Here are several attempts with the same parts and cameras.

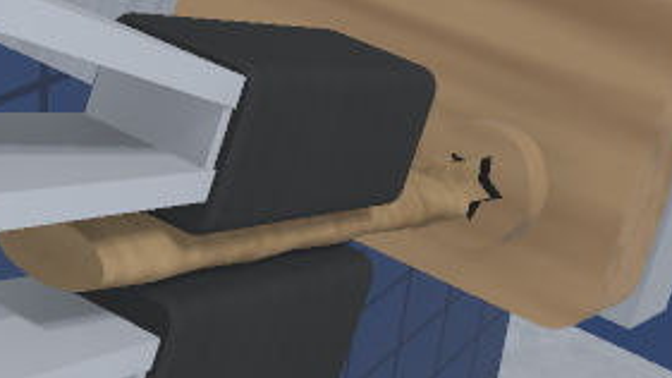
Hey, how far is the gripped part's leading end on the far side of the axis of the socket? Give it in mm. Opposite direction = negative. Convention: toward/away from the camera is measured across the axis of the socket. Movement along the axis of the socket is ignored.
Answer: 0
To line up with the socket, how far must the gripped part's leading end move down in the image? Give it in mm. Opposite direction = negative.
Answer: 0
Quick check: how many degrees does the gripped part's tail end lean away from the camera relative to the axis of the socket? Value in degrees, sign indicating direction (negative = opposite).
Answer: 0
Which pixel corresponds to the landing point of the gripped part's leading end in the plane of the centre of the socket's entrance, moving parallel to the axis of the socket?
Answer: (470, 184)
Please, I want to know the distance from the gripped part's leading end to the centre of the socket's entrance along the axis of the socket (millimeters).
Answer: 2

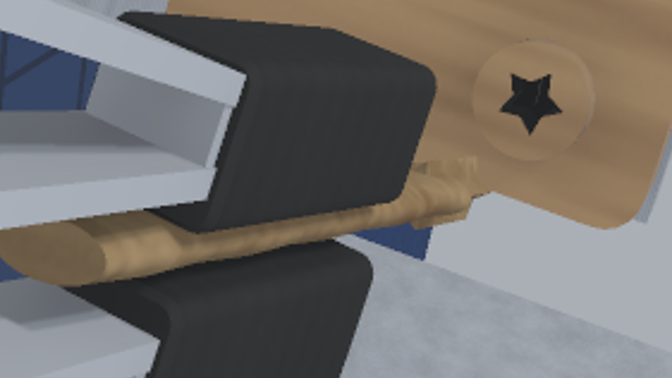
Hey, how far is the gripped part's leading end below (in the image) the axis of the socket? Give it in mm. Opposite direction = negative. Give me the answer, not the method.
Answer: 7
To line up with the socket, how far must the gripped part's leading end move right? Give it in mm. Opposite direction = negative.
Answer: 5
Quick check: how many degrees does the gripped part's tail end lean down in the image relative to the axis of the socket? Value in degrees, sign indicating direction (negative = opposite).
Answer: -5
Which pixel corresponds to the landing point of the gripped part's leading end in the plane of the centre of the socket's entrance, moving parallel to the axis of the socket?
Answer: (487, 167)
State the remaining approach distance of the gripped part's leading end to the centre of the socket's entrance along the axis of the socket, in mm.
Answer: Can't tell exactly when looking along the axis: probably 9 to 24 mm. A side view would settle it.

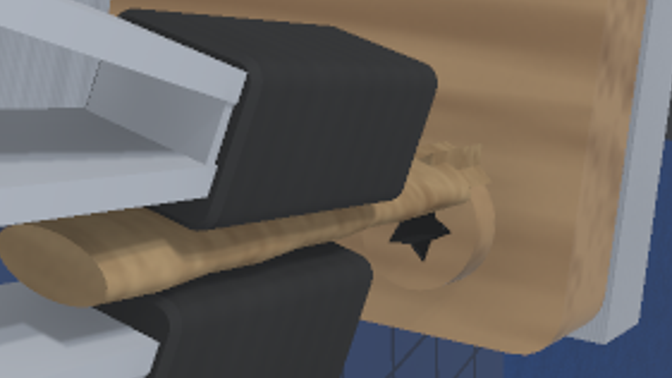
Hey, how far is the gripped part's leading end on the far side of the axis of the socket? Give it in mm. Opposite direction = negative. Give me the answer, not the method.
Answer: -6
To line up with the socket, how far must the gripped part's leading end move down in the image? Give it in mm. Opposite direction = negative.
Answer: 4
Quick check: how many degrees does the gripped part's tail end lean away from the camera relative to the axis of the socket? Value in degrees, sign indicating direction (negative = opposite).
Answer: 3
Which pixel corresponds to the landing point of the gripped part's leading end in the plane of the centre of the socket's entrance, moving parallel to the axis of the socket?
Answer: (465, 169)
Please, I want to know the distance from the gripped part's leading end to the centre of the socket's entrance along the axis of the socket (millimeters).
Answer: 0

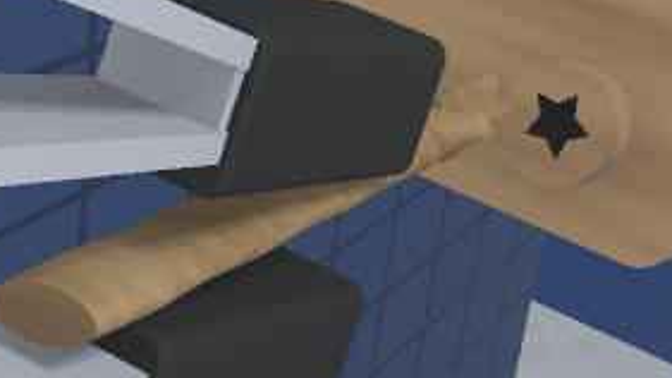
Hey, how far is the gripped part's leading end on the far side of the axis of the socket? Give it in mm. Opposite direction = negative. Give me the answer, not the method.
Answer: 5
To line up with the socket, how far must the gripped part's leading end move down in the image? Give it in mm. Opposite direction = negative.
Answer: 2
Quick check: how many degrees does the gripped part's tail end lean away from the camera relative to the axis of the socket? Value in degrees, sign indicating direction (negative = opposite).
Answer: 5
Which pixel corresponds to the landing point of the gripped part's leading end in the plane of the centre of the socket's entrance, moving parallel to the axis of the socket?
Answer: (511, 102)
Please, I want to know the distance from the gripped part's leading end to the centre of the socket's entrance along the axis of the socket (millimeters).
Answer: 6
